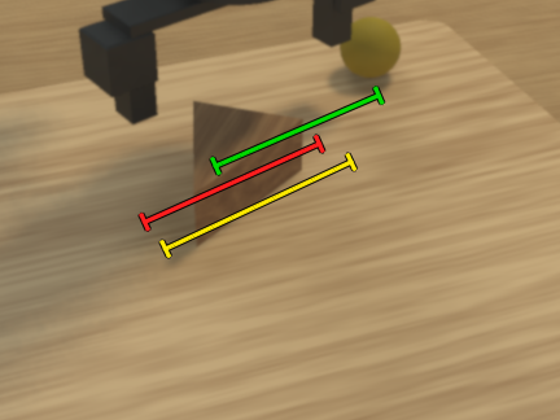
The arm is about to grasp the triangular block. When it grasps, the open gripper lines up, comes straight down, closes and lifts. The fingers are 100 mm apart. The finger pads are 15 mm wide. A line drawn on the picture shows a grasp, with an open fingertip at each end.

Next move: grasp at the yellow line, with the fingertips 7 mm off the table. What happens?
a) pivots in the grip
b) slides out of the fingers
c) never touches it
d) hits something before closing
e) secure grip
e
